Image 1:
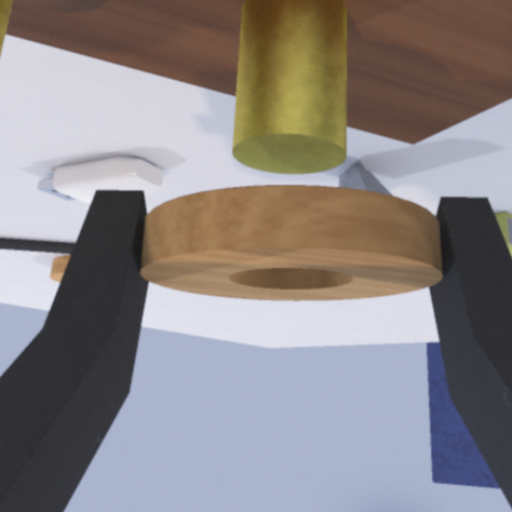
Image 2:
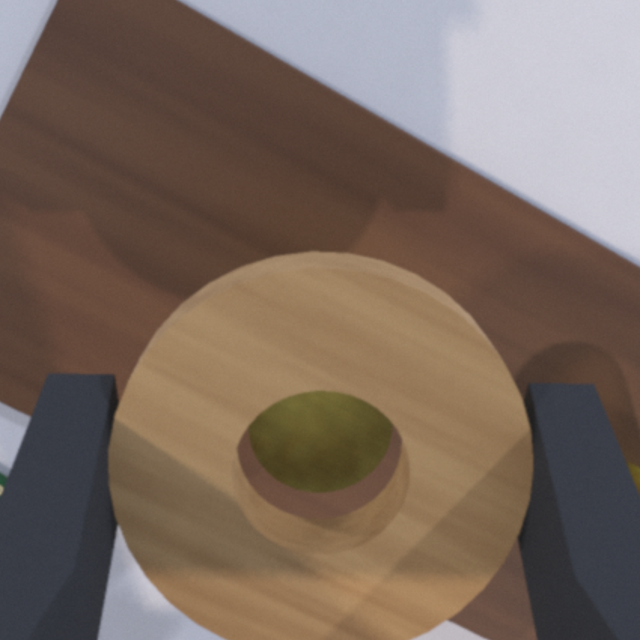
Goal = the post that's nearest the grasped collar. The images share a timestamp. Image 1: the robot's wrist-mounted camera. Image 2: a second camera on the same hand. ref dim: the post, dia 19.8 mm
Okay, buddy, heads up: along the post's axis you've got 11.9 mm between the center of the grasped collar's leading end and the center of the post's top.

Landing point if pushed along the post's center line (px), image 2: (315,407)
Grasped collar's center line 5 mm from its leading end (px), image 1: (291,256)
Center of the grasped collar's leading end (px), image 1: (291,227)
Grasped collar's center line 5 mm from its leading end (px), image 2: (320,460)
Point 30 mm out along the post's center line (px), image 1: (282,336)
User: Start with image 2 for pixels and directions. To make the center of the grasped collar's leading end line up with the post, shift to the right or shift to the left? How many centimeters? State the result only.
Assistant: Right, 0.04 cm
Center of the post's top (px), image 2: (320,427)
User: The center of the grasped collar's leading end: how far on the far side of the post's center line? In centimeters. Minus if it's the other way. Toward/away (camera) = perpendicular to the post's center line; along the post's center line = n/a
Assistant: -0.30
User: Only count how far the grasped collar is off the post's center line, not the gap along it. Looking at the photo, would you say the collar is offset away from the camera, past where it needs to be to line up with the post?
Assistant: No
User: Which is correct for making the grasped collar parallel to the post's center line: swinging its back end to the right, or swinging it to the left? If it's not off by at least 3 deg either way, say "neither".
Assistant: neither
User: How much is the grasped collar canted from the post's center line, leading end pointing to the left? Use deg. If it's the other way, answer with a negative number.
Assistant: -1
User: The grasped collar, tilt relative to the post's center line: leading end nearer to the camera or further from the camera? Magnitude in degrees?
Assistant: Further, 1 deg
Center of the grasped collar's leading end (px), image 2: (319,443)
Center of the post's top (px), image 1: (289,155)
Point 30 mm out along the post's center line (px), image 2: (334,540)
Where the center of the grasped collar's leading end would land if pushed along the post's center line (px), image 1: (293,161)
